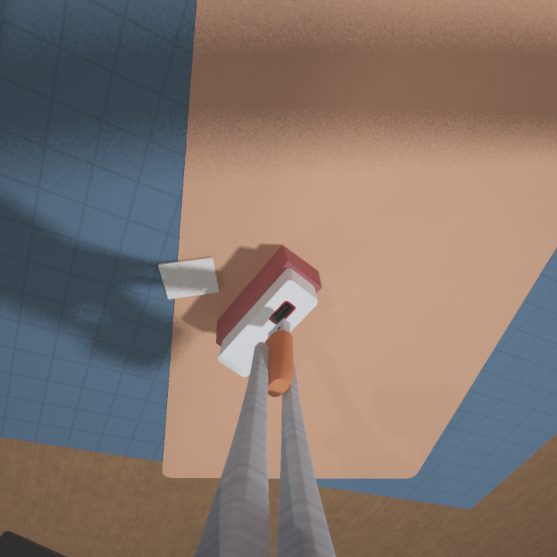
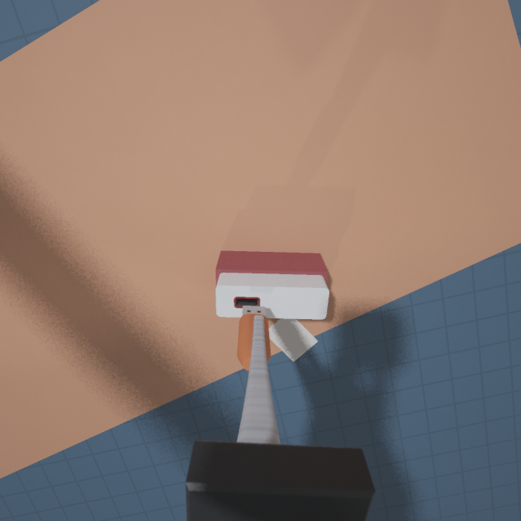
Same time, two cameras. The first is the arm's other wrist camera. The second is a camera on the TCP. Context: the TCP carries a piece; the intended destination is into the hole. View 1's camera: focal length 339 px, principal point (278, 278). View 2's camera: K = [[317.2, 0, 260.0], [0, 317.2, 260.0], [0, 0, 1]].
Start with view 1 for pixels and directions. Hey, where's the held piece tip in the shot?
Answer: (278, 328)
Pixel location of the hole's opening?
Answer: (282, 313)
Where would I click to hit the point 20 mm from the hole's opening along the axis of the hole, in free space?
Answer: (282, 333)
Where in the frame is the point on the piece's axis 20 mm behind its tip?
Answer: (278, 351)
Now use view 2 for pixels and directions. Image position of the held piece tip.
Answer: (253, 309)
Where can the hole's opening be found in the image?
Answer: (247, 302)
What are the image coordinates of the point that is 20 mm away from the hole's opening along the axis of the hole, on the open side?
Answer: (245, 322)
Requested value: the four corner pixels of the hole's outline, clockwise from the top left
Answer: (235, 298), (258, 298), (258, 306), (235, 306)
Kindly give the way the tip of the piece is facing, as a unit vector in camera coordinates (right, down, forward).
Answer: [-0.02, -0.39, 0.92]
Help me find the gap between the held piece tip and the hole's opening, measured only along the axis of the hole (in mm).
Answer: 8.6
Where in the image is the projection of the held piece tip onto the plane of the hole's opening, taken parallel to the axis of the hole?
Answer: (254, 301)
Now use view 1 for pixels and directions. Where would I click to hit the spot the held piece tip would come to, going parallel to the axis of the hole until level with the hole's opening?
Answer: (278, 319)
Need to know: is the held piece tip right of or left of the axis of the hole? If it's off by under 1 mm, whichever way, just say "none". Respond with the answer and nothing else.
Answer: left
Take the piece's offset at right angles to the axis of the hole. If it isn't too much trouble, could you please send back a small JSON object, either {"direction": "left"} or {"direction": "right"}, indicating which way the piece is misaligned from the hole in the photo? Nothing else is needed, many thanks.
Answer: {"direction": "left"}
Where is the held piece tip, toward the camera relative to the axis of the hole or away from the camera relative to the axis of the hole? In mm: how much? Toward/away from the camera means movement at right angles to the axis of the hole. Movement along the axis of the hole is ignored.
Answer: 3.6 mm away
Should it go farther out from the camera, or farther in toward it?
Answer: Farther in toward the camera, 3.6 mm.
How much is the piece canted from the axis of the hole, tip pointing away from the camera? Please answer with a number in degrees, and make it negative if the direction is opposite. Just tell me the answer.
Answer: -1
